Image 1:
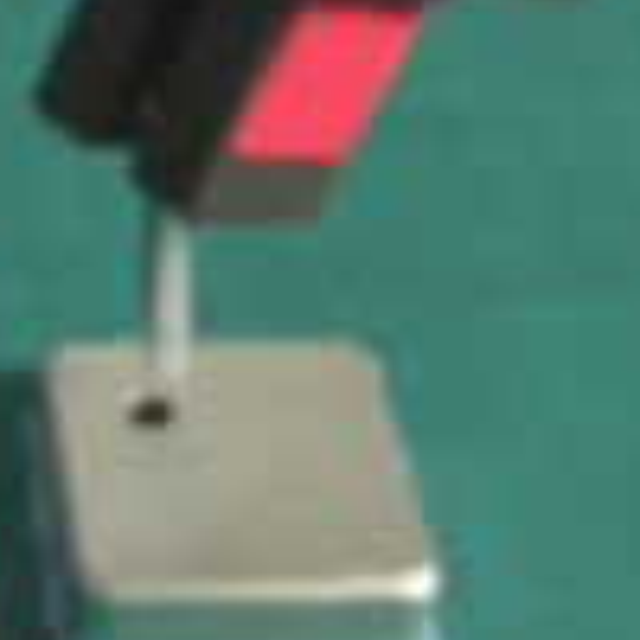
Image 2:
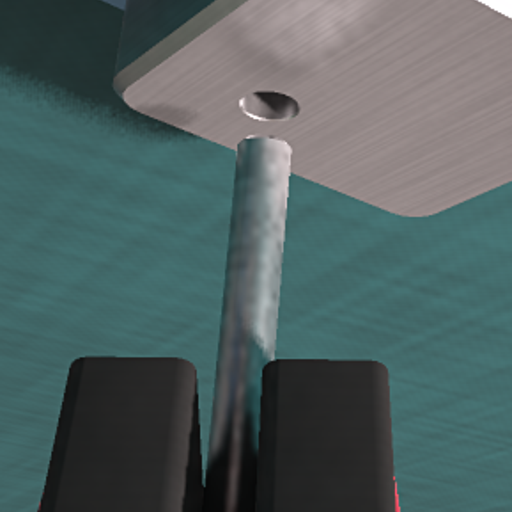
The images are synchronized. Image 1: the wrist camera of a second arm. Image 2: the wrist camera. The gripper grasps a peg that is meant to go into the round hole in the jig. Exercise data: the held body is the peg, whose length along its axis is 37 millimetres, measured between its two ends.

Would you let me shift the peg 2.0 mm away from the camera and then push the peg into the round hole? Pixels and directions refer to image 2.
Not yet. Swing the peg's rear end 6 degrees towards the camera, pivoting on its tip. Then make that move, and guide it straight in.
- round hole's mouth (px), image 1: (149, 411)
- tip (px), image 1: (165, 369)
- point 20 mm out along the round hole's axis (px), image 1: (161, 262)
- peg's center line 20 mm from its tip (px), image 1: (164, 226)
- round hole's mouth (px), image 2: (269, 106)
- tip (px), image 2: (264, 142)
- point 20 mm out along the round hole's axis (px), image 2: (249, 313)
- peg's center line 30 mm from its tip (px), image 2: (233, 490)
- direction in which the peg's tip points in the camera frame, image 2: [0.07, -0.93, 0.36]
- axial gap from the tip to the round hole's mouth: 4.7 mm
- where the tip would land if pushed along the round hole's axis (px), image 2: (269, 96)
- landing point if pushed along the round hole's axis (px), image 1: (162, 403)

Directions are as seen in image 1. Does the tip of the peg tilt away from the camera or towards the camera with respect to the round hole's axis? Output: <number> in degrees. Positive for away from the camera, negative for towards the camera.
4

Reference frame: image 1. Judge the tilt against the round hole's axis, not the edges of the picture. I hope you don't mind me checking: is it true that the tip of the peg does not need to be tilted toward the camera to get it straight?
No
